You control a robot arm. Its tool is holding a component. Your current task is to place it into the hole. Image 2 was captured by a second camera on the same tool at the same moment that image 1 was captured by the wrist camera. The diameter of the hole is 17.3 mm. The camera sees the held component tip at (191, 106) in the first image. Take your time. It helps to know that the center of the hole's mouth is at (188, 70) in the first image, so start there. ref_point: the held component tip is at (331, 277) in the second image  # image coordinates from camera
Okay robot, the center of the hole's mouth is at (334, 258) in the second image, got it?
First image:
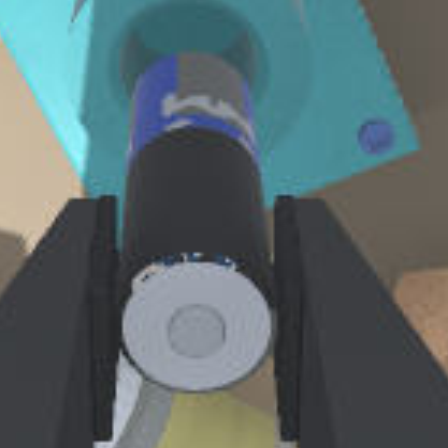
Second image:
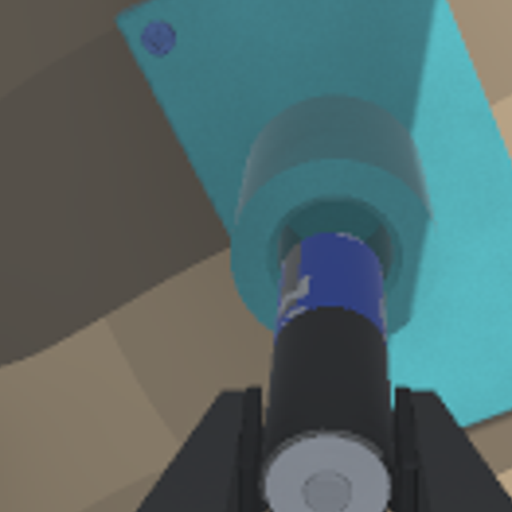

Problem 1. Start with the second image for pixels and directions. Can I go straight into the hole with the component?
Yes. It's lined up and straight, so slide it straight in.
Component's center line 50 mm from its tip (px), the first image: (196, 327)
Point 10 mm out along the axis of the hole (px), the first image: (188, 103)
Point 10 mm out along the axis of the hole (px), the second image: (334, 286)
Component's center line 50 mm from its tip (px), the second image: (327, 489)
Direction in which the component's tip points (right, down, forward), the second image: [0.01, -0.47, 0.88]
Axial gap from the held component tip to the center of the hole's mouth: 9 mm
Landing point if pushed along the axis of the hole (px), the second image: (331, 253)
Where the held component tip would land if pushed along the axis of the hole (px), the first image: (191, 77)
